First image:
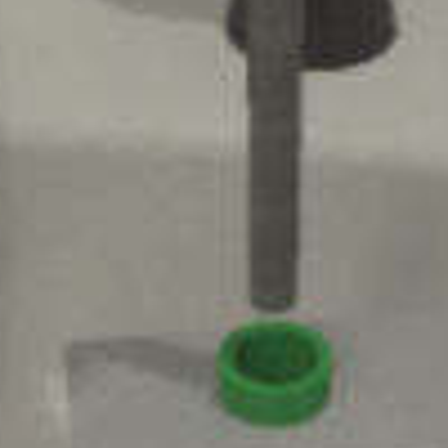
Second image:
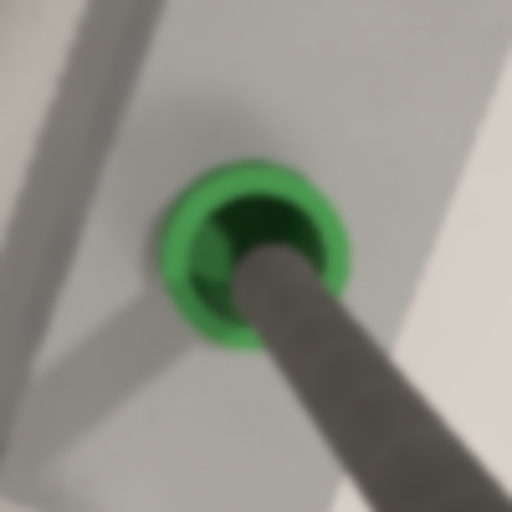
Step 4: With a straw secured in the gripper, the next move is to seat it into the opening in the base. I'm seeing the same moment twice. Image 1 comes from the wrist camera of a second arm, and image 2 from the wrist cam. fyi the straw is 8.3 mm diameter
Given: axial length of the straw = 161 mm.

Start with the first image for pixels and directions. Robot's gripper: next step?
It's lined up and straight, so slide it straight in.
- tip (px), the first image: (273, 298)
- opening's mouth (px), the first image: (275, 356)
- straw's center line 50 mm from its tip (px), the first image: (275, 36)
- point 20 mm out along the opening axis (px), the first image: (275, 265)
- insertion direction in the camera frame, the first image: [-0.03, 0.74, 0.68]
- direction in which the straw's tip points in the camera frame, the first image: [-0.04, 0.73, 0.68]
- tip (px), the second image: (272, 285)
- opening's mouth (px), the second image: (257, 261)
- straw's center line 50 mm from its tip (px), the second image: (349, 387)
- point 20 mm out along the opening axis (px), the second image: (280, 294)
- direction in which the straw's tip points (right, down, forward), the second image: [0.04, -0.20, 0.98]
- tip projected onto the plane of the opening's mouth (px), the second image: (257, 264)
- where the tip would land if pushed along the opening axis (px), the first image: (273, 357)
